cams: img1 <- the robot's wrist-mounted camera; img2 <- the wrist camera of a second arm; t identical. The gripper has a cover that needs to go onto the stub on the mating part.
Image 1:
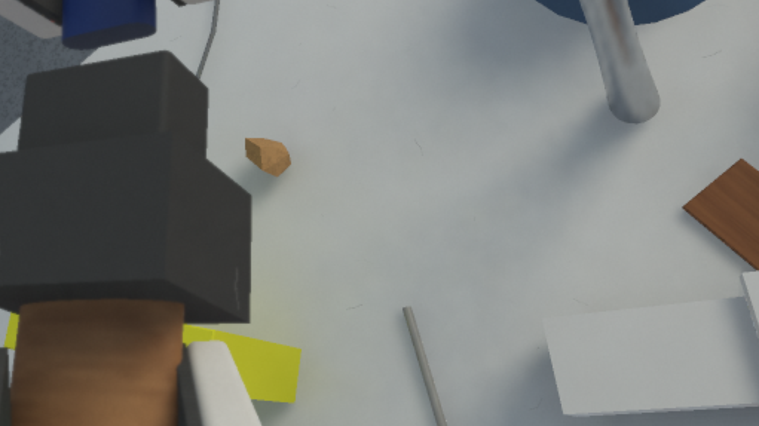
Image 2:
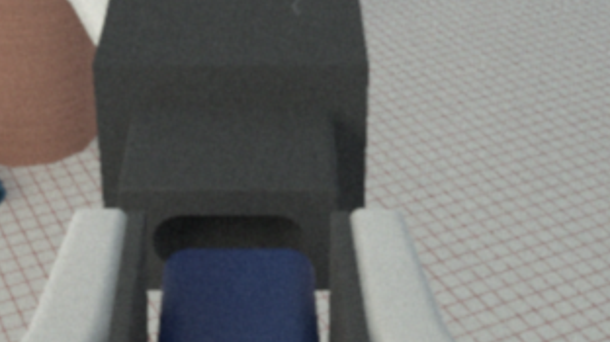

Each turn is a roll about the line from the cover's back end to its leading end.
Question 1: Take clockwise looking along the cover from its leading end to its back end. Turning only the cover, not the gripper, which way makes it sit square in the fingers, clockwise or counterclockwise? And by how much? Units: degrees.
30.5° counterclockwise
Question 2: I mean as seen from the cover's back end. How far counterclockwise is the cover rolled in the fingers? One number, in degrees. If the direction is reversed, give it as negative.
30.5
